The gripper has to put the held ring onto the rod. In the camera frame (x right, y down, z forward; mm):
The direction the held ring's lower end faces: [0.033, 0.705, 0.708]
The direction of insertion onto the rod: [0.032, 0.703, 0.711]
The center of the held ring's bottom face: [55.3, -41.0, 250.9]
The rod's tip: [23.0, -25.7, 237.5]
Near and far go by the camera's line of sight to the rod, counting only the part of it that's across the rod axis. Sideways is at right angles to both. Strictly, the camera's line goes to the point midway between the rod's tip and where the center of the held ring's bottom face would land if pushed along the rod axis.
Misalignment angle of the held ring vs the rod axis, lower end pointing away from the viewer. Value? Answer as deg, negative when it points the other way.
0
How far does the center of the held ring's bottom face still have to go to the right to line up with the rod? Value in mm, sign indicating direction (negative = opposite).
-28.3
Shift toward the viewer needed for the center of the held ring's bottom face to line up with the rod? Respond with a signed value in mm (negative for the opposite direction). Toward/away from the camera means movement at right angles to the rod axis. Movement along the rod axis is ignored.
25.6
